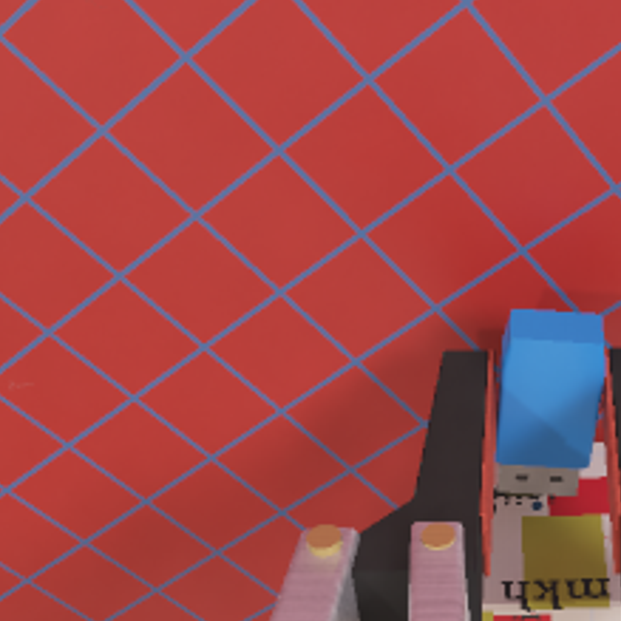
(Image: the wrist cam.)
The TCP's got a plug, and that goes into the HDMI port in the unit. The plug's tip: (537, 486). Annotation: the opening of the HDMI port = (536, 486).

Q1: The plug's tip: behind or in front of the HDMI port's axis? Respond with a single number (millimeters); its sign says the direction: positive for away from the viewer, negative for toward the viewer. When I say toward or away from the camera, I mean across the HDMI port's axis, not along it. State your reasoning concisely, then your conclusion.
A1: Leading end at (537, 486), HDMI port at (536, 486)
Gap along the axis ≈ 3.0 mm
Pushed straight in, it lands at (537, 498)
Its miss has a component of 12.0 px toward the viewer
Scale that way ≈ 3.82 px/mm
Offset = 12.0 / 3.82 = 3.1 mm
Answer: -3.1
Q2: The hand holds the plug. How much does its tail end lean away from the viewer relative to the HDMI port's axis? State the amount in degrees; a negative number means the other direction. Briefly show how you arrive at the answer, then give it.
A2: Leading end at (537, 486)
30 mm back along its center line: (553, 356)
If it were straight, that would be at (533, 353)
The difference has a component of 3.4 px toward the viewer
At about 3.71 px/mm, that's 3.4 / 3.71 = 0.9 mm
Its tail end leans asin(0.9 / 30) = 2° that way, so its leading end points away from the viewer
Answer: -2
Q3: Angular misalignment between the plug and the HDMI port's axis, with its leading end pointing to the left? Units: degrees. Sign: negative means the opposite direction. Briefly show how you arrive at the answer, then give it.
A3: Leading end at (537, 486)
30 mm back along its center line: (553, 356)
If it were straight, that would be at (533, 353)
The difference has a component of 19.6 px to the right
At about 6.15 px/mm, that's 19.6 / 6.15 = 3.2 mm
Its tail end leans asin(3.2 / 30) = 6° that way, so its leading end points to the left
Answer: 6
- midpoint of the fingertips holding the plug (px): (549, 379)
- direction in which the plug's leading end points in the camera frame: [-0.08, 0.75, 0.66]
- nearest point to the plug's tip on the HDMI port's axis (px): (536, 474)
